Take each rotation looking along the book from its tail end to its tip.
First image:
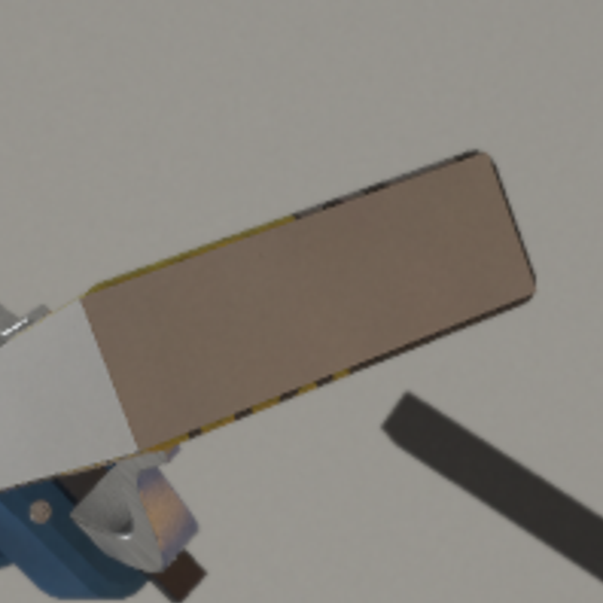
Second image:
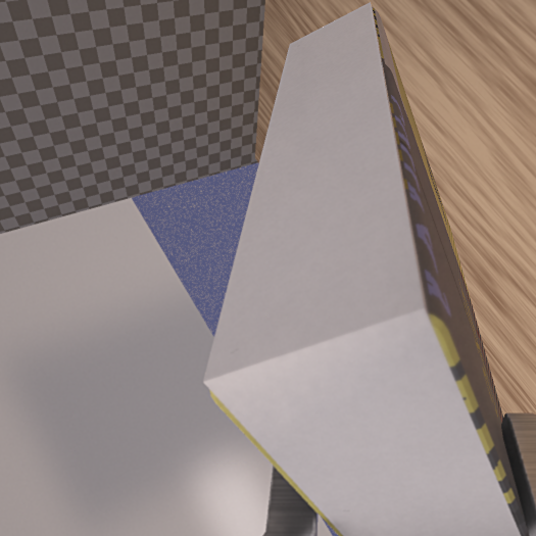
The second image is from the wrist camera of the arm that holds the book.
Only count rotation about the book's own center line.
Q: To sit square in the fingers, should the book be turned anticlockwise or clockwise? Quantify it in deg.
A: clockwise, 24 degrees
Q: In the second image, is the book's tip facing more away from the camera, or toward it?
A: away
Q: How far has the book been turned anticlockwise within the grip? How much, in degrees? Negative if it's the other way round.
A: 24
